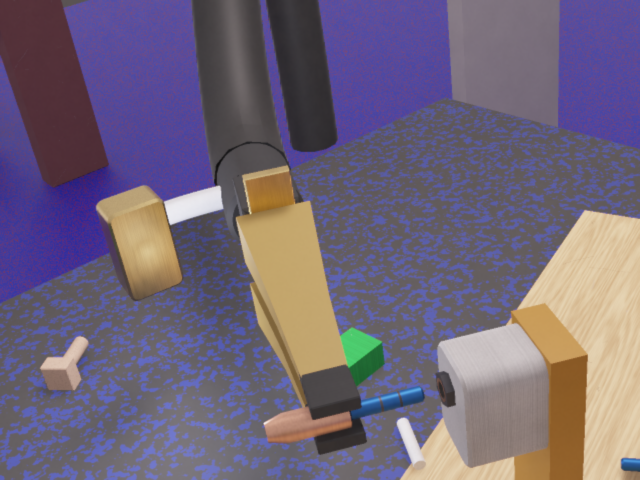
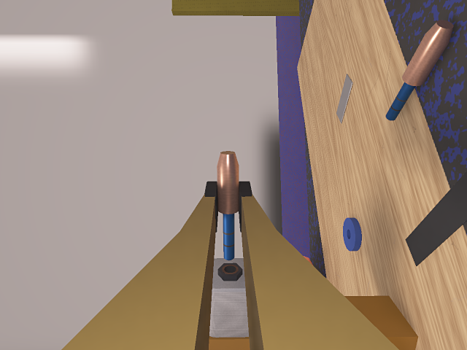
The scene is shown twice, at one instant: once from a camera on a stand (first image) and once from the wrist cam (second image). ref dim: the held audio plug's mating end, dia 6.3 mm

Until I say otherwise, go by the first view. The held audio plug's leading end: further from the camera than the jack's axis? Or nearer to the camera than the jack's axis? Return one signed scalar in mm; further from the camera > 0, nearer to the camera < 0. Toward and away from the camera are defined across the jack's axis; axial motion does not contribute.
-0.2

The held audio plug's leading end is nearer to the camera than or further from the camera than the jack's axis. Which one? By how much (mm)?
0.2 mm nearer
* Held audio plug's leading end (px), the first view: (422, 393)
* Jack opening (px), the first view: (441, 390)
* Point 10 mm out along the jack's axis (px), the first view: (416, 396)
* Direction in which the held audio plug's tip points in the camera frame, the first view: [0.97, -0.22, 0.12]
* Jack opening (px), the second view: (230, 269)
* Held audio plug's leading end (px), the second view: (229, 258)
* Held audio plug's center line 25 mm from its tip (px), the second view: (228, 218)
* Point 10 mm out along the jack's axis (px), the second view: (230, 254)
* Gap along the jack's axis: 7.4 mm
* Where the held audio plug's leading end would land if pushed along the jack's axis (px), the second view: (229, 269)
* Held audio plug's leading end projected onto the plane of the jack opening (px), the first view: (441, 388)
